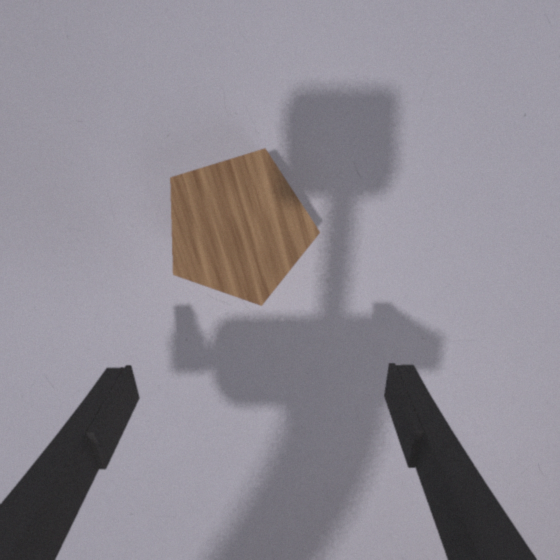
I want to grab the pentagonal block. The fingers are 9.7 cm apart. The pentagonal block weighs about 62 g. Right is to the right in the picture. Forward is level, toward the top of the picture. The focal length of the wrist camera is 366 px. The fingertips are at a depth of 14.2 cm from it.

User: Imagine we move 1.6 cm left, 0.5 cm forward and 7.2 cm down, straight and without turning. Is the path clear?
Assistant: No.

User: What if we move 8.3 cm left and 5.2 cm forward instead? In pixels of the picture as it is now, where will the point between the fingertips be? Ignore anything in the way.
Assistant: (29, 245)

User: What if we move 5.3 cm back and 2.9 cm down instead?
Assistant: (265, 450)
